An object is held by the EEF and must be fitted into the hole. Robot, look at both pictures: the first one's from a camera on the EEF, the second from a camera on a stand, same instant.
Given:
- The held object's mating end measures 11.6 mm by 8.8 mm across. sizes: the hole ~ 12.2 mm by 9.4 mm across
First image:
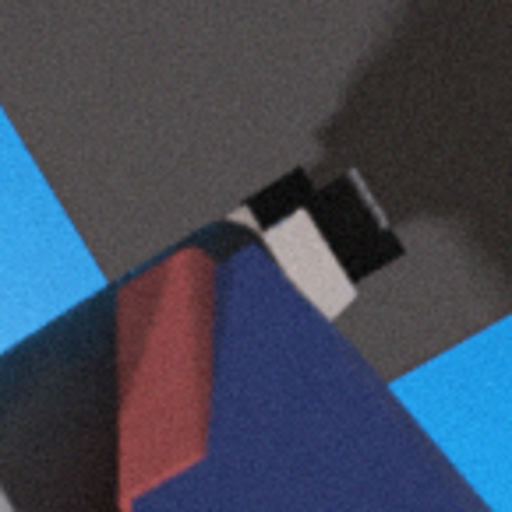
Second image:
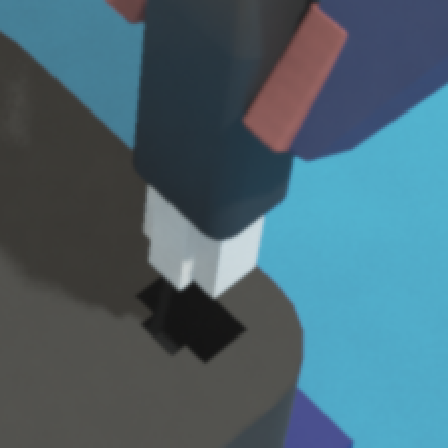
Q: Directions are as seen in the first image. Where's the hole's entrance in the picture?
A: [311, 251]
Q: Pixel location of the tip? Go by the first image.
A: [260, 293]
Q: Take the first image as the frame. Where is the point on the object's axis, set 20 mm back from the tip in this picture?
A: [169, 369]
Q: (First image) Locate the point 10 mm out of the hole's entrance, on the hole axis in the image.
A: [276, 281]
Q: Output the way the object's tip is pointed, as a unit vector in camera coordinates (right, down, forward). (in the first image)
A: [0.31, -0.06, 0.95]
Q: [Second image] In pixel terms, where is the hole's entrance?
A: [191, 312]
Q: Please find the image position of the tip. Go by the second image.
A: [199, 250]
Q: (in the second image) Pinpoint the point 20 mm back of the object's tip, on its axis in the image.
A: [212, 151]
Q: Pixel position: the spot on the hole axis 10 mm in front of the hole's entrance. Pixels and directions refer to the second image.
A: [197, 269]
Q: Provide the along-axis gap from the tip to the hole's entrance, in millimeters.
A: 14.2
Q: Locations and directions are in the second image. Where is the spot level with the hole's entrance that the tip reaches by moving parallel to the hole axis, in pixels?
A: [190, 313]
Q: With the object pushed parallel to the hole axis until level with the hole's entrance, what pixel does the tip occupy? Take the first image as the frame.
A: [311, 250]
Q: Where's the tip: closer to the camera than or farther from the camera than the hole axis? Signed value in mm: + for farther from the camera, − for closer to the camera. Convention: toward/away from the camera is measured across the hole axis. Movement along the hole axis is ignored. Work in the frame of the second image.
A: 0.0
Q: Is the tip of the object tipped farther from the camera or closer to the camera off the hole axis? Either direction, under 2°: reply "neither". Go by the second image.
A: neither
